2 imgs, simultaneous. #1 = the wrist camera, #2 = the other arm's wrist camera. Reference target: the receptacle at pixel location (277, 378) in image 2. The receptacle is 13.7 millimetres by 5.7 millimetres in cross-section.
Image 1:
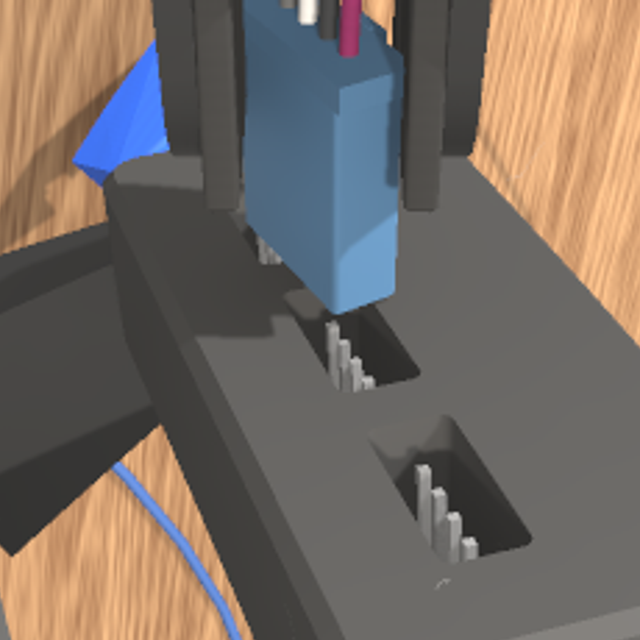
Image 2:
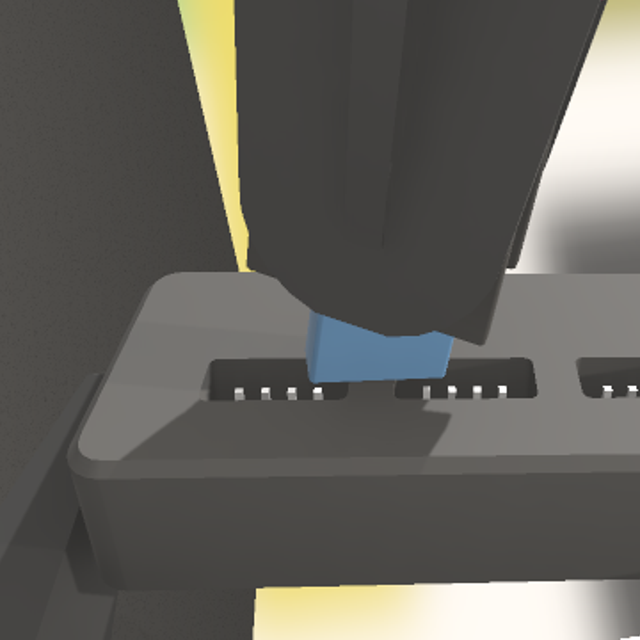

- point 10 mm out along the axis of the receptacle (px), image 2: (268, 294)
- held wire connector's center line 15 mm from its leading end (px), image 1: (317, 80)
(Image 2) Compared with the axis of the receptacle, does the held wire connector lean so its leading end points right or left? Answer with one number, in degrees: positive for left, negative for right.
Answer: 9
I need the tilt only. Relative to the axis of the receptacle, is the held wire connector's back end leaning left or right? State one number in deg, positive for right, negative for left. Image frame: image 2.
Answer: 9
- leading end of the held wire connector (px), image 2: (375, 364)
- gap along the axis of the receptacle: 1 mm
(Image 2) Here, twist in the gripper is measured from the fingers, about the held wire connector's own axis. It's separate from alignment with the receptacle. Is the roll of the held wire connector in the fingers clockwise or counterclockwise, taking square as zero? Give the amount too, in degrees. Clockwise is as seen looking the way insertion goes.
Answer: counterclockwise, 30°
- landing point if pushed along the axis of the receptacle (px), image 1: (319, 271)
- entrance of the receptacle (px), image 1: (273, 218)
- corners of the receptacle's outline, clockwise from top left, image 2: (210, 358), (351, 358), (347, 399), (196, 400)
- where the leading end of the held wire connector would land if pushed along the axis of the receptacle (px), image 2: (375, 373)
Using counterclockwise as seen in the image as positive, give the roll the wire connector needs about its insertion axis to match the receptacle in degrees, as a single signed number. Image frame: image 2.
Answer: -12
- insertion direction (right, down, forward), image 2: [-0.05, 0.87, 0.49]
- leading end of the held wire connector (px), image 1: (318, 258)
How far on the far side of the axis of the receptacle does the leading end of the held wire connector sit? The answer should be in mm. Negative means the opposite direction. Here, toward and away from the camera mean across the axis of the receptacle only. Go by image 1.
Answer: -9
